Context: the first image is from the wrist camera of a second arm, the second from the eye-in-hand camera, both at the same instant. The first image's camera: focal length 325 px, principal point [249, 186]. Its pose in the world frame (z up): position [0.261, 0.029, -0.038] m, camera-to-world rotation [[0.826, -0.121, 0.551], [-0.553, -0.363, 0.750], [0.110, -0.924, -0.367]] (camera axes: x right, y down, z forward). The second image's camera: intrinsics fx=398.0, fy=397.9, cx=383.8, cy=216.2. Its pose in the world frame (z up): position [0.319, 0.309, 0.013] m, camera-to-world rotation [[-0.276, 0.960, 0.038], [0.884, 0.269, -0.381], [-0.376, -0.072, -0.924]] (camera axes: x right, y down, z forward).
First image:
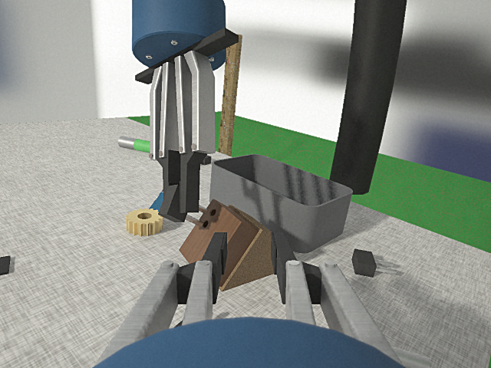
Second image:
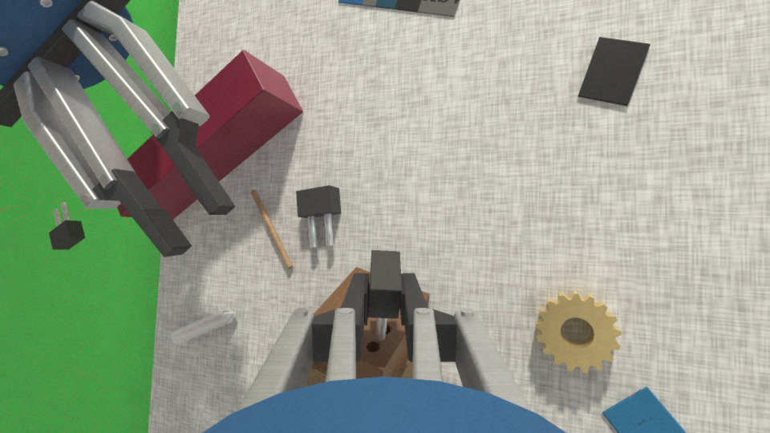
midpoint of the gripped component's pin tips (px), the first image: [203, 217]
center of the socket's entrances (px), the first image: [209, 218]
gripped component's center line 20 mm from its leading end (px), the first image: [184, 208]
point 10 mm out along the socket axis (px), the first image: [200, 213]
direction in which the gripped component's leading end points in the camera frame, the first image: [0.65, 0.44, 0.62]
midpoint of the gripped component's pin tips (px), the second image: [380, 326]
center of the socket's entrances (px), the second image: [378, 336]
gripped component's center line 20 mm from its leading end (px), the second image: [383, 297]
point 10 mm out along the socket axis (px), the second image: [378, 322]
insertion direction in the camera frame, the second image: [-0.02, 0.84, 0.55]
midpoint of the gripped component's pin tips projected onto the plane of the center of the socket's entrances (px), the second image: [380, 334]
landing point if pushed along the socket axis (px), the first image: [207, 219]
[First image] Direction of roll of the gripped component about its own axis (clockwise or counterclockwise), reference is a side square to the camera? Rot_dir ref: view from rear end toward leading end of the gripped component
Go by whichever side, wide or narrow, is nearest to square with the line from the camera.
counterclockwise
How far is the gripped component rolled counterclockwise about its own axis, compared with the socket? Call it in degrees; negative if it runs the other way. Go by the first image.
28
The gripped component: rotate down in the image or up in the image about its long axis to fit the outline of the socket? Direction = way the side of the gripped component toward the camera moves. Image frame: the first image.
down
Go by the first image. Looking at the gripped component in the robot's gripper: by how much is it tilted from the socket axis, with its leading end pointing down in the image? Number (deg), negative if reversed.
1
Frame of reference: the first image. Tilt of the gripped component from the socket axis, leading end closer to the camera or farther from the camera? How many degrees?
3° closer
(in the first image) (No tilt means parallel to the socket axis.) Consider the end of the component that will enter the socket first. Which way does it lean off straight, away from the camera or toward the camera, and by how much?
Toward the camera, 3°
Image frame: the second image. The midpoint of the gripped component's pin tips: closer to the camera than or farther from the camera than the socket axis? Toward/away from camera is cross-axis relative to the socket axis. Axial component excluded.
farther
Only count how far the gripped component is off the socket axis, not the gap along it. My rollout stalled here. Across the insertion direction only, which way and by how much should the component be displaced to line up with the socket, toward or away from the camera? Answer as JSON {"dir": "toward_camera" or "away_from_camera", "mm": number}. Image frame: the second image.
{"dir": "toward_camera", "mm": 1.6}
